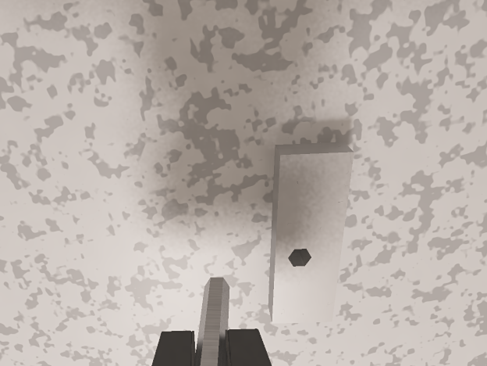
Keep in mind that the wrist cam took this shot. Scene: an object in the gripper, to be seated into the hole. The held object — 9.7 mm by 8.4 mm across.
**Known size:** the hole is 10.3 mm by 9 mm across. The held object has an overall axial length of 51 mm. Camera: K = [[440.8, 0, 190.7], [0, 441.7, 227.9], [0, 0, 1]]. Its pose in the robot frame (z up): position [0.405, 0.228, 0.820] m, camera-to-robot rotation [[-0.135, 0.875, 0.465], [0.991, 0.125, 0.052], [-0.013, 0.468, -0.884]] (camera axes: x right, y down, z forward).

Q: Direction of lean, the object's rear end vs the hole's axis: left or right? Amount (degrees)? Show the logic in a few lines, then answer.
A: Tip at (217, 285)
30 mm back along its center line: (212, 336)
If it were straight, that would be at (220, 339)
The difference has a component of 6.8 px left
At about 3.06 px/mm, that's 6.8 / 3.06 = 2.2 mm
Its rear end leans asin(2.2 / 30) = 4° that way, so its tip points right
Final answer: left, 4 degrees

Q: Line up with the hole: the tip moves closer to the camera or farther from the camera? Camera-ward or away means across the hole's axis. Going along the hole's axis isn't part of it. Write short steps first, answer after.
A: Tip at (217, 285), hole at (299, 257)
Gap along the axis ≈ 25.4 mm
Pushed straight in, it lands at (214, 251)
Its miss has a component of 23.9 px closer to the camera
Scale that way ≈ 1.95 px/mm
Offset = 23.9 / 1.95 = 12.3 mm
Final answer: farther

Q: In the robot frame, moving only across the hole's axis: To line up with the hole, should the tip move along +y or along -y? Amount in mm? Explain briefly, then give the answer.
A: Move right ≈ 35.3 mm, along [-0.39, 0.92, 0.00]
Move farther from the camera ≈ 12.3 mm, along [0.92, 0.39, 0.00]
y: 35.3 × 0.92 + 12.3 × 0.39 = 37.3 mm
Final answer: +y, 37.3 mm

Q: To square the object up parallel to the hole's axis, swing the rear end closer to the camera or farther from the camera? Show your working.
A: Tip at (217, 285)
30 mm back along its center line: (212, 336)
If it were straight, that would be at (220, 339)
The difference has a component of 4.6 px closer to the camera
At about 2.41 px/mm, that's 4.6 / 2.41 = 1.9 mm
Its rear end leans asin(1.9 / 30) = 4° that way, so its tip points farther from the camera
Final answer: farther

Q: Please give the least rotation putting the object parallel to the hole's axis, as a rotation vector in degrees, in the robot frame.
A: [-5, 2, 0]

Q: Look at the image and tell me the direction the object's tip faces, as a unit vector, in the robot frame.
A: [0.03, 0.09, -1.00]

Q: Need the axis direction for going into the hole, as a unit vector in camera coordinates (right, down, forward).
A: [0.01, -0.47, 0.88]

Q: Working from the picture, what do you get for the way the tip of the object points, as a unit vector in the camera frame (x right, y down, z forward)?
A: [0.10, -0.43, 0.90]

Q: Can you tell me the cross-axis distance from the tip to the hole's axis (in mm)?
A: 37.3 mm
